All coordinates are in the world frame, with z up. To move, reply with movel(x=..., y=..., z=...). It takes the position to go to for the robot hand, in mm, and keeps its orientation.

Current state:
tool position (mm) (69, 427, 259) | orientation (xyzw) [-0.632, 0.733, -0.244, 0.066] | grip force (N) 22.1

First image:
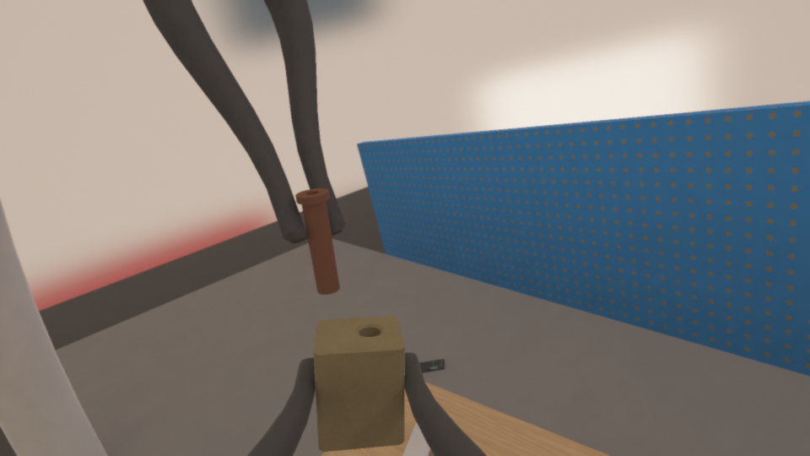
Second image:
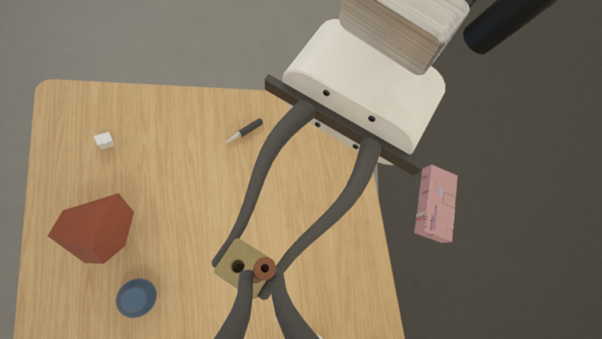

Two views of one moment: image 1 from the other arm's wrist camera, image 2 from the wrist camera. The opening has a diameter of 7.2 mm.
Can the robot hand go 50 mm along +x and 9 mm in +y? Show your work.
Now at (69, 427, 259)
Move by (50, 9, 0)
x: 69 + 50 = 119
y: 427 + 9 = 436
z: 259 + 0 = 259
=> movel(x=119, y=436, z=259)
